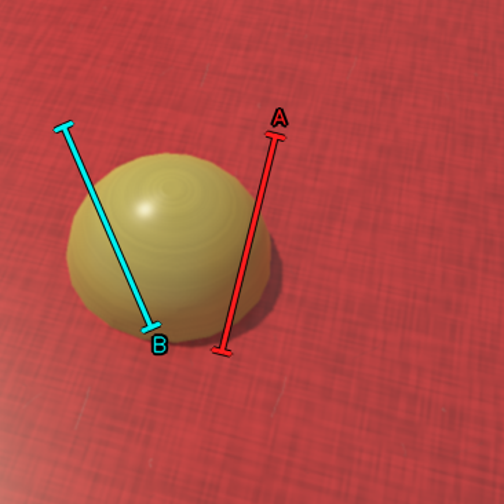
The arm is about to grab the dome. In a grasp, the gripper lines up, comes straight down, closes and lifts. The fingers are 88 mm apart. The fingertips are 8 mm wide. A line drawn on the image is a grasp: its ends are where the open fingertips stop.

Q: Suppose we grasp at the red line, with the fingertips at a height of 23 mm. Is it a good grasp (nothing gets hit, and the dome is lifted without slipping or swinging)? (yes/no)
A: no
